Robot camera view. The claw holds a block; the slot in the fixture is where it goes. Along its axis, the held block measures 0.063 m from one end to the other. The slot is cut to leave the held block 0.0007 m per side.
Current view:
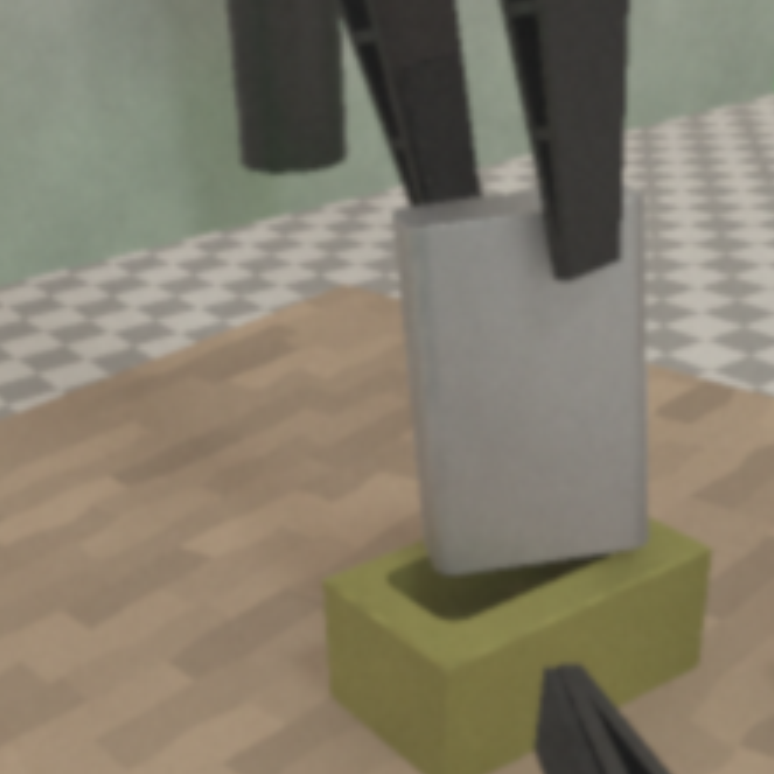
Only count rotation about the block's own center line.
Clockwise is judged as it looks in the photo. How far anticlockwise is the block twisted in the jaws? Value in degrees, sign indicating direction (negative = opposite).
-28
